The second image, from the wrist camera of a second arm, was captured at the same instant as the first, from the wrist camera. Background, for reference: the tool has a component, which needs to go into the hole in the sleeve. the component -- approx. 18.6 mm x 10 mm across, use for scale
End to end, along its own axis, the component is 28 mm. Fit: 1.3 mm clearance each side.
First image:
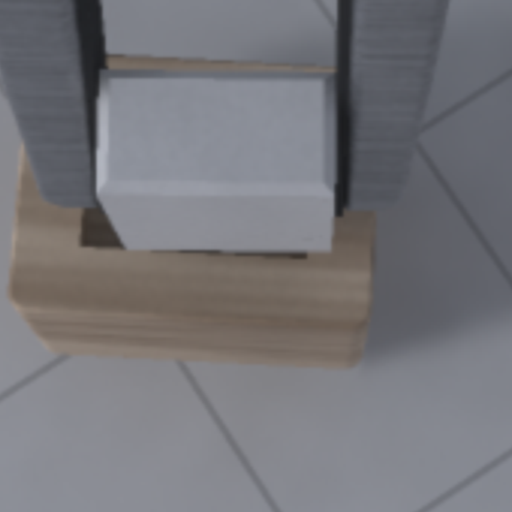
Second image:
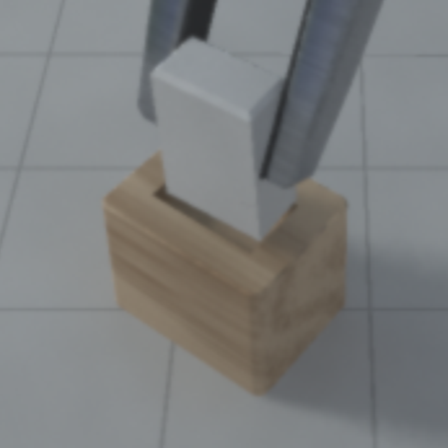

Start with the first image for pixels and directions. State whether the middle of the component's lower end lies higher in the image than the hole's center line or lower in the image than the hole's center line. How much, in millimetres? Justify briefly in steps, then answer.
Lower end at (230, 198), hole at (197, 187)
Gap along the axis ≈ 3.9 mm
Pushed straight in, it lands at (231, 208)
Its miss has a component of 20.8 px toward the bottom of the picture
Scale that way ≈ 10.38 px/mm
Offset = 20.8 / 10.38 = 2.0 mm
Answer: Lower, 2.0 mm
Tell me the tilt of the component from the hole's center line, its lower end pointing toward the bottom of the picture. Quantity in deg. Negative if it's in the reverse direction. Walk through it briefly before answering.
Lower end at (230, 198)
20 mm back along its center line: (220, 152)
If it were straight, that would be at (222, 142)
The difference has a component of 9.7 px toward the bottom of the picture
At about 11.83 px/mm, that's 9.7 / 11.83 = 0.8 mm
Its top leans asin(0.8 / 20) = 2° that way, so its lower end points toward the top of the picture
Answer: -2
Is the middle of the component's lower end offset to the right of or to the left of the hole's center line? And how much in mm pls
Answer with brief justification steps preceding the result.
Lower end at (230, 198), hole at (197, 187)
Gap along the axis ≈ 3.9 mm
Pushed straight in, it lands at (231, 208)
Its miss has a component of 34.0 px to the right
Scale that way ≈ 10.68 px/mm
Offset = 34.0 / 10.68 = 3.2 mm
Answer: Right, 3.2 mm
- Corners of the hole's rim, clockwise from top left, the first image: (90, 116), (314, 128), (306, 259), (79, 246)
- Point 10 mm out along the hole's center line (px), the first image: (192, 160)
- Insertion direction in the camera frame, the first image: [-0.02, 0.22, 0.98]
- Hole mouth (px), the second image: (224, 200)
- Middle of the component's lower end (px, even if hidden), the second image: (232, 199)
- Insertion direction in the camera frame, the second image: [-0.01, 0.80, 0.59]
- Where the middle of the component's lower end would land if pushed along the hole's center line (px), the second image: (233, 216)
